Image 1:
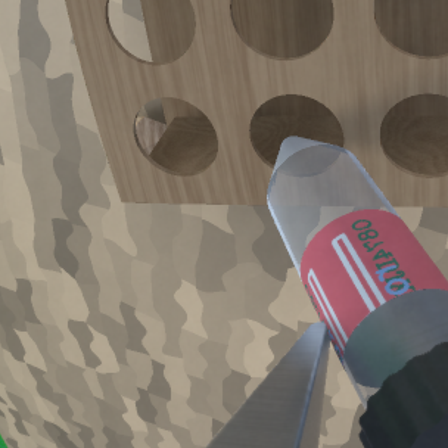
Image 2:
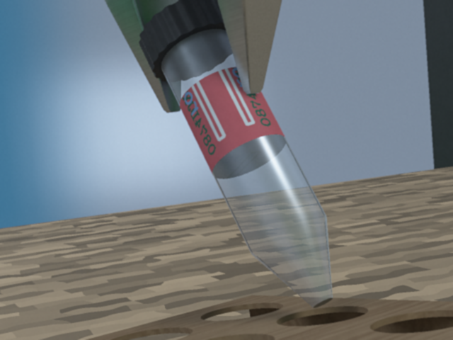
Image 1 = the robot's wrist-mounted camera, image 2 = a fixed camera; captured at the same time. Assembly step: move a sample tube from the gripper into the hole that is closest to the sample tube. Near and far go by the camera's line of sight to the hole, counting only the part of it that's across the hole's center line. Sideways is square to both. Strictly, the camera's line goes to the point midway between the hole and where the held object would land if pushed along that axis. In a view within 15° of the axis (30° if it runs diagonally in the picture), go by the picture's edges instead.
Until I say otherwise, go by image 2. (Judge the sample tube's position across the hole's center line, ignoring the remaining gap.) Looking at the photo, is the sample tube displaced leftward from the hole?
No
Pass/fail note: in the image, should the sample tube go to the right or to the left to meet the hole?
To the left
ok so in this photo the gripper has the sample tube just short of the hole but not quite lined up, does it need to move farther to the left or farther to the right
farther to the left
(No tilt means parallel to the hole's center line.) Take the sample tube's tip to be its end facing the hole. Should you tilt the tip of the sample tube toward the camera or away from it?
away
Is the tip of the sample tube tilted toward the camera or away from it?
toward
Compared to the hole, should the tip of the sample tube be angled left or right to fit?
Left.
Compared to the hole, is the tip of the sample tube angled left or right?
Right.
